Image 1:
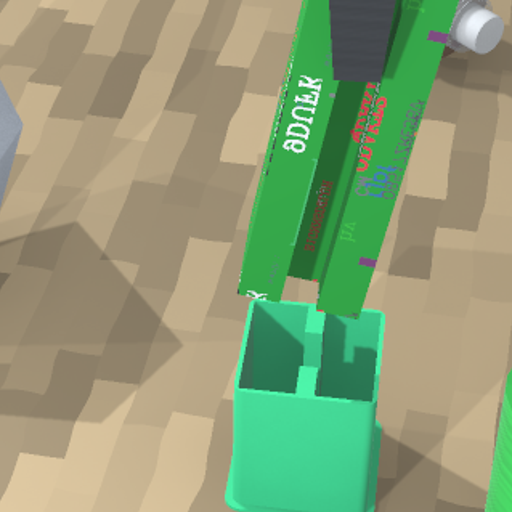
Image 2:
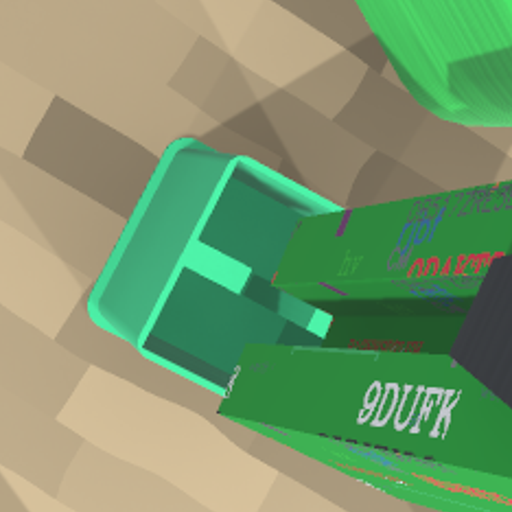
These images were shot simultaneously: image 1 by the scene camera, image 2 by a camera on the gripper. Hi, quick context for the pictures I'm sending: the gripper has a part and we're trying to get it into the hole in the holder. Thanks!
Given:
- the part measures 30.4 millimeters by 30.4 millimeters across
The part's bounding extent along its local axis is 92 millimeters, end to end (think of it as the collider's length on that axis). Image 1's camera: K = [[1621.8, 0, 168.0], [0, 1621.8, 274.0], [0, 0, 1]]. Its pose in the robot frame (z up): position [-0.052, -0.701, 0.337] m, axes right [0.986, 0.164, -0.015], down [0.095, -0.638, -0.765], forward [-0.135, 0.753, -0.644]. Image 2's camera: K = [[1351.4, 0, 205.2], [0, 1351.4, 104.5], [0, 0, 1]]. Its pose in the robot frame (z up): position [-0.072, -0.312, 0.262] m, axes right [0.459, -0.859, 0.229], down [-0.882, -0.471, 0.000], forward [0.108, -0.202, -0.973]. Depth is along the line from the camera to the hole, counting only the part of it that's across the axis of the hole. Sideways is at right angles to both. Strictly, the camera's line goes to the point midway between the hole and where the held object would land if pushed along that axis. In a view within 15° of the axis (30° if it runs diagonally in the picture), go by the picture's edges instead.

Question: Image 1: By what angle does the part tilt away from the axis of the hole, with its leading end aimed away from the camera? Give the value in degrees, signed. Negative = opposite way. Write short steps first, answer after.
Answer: If it were straight, the part would be seen about 50° from end-on
It's seen about 50° from end-on
Its tail end leans 50 - 50 = 0°
Final answer: 0

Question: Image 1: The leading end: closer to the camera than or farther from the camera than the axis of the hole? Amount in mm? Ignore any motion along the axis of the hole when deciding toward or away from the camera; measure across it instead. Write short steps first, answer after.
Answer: Image 1: leading end at [302, 267], hole at [311, 349]
Image 2: leading end at [347, 357], hole at [279, 299]
Let g be the gap along the axis, d the offset away from image 1's camera, and s the offset to the right in image 1
s ≈ -3.3 mm
In image 1 it looks 20.6 mm out along the axis: 0.74 g + 0.68 d = 20.6
In image 2 it looks 12.6 mm out along the axis: 0.31 g - 0.95 d - 0.04 s = 12.6
Solving: g = 30.7 mm, d = -3.1 mm
Final answer: 3.1 mm closer

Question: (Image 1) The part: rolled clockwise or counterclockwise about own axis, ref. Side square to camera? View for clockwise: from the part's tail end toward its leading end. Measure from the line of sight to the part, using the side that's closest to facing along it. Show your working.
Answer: Across its leading end, its midline runs from [243, 254] to [361, 279]
Square to the camera, that would run from [244, 251] to [361, 283]
So it's rolled about 5° counterclockwise
Final answer: counterclockwise

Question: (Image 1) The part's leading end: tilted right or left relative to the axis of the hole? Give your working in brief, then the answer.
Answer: Leading end at [302, 267]
50 mm back along its center line: [346, 107]
If it were straight, that would be at [311, 101]
The difference has a component of 35.9 px right
At about 4.33 px/mm, that's 35.9 / 4.33 = 8.3 mm
Its tail end leans asin(8.3 / 50) = 10° that way, so its leading end points left
Final answer: left
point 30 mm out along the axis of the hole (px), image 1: [316, 262]
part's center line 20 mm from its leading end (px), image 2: [408, 362]
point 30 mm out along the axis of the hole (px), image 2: [337, 328]
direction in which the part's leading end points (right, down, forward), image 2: [-0.30, 0.15, 0.94]
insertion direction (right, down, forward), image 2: [-0.23, 0.00, 0.97]
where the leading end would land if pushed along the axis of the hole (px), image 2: [287, 324]
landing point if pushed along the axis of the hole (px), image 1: [298, 356]

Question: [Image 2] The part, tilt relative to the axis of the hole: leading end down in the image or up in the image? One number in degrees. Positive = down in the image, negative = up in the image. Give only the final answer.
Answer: 10

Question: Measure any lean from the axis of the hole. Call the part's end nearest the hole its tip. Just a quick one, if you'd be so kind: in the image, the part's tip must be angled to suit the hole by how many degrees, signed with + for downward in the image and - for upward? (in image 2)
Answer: -10°
